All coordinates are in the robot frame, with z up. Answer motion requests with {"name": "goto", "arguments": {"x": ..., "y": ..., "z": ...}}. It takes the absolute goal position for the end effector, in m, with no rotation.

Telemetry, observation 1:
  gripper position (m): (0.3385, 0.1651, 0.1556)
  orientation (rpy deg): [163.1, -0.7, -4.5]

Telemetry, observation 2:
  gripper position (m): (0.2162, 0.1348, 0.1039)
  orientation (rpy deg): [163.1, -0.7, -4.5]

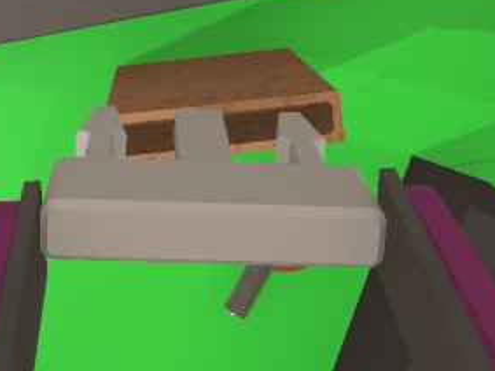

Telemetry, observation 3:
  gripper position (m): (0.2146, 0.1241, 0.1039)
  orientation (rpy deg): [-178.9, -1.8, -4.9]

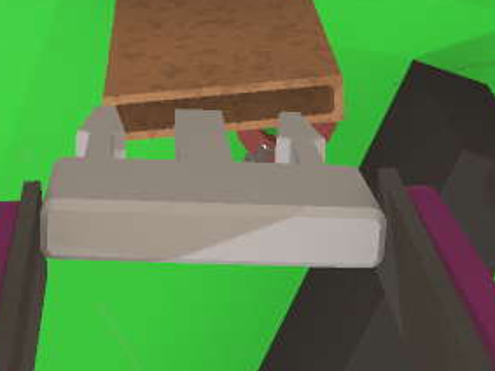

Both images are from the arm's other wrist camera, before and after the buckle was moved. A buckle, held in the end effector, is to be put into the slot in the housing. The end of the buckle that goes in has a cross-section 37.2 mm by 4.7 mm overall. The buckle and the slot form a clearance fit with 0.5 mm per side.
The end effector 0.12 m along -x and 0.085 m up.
{"name": "goto", "arguments": {"x": 0.0946, "y": 0.1241, "z": 0.1889}}
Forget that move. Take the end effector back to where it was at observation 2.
{"name": "goto", "arguments": {"x": 0.2162, "y": 0.1348, "z": 0.1039}}
